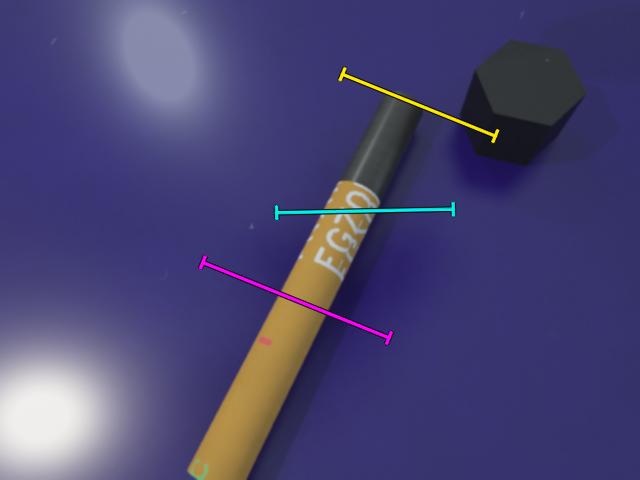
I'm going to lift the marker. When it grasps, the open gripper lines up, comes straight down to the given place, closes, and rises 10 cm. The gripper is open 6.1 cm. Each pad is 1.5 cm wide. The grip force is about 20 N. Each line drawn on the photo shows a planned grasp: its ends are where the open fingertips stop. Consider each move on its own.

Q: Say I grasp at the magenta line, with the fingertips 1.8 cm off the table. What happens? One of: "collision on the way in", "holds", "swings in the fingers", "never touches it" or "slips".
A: never touches it

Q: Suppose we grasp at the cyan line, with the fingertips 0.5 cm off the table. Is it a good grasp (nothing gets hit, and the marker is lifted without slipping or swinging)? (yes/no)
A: yes
